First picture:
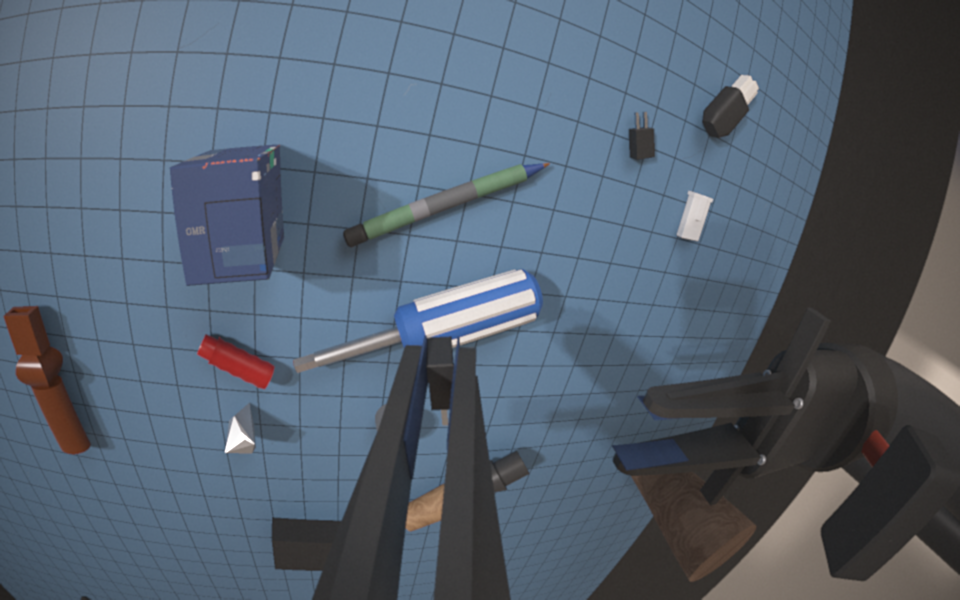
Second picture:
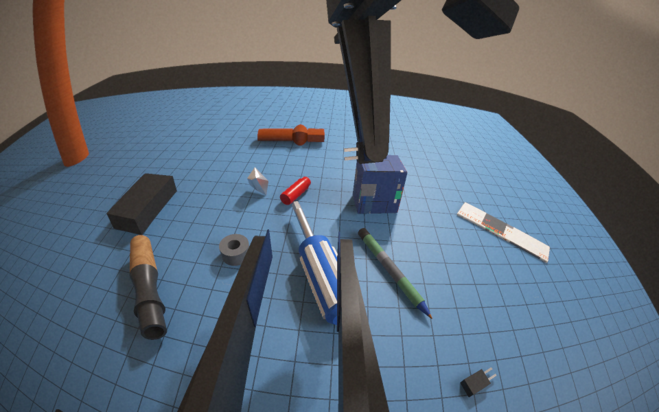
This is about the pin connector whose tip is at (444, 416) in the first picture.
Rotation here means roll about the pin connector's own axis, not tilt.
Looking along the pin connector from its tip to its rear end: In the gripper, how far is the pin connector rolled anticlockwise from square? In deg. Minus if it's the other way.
-7
